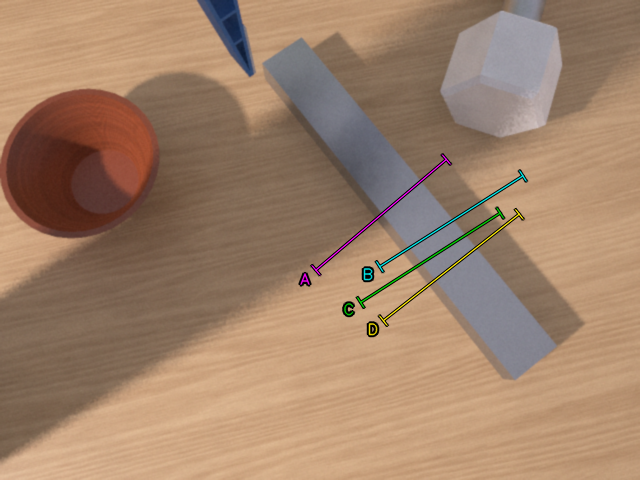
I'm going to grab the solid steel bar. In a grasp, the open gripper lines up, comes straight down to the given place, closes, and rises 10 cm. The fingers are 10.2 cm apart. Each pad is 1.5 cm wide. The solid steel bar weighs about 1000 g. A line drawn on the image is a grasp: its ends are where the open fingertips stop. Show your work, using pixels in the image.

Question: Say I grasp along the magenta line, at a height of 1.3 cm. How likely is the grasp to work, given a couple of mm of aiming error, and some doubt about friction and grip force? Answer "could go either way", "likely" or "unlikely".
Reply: Open fingertips: (315, 270) and (446, 159)
Way in: clear.
The fingers overlap it by 0.6 cm from their tips.
Width at the pads: 2.9 cm
Once gripped, the pads press on it head-on.
Weight: about 1000 g
Center of mass: (397, 200), 0.0 cm horizontally from the middle of where it's gripped
The pads can hold that.
Answer: likely
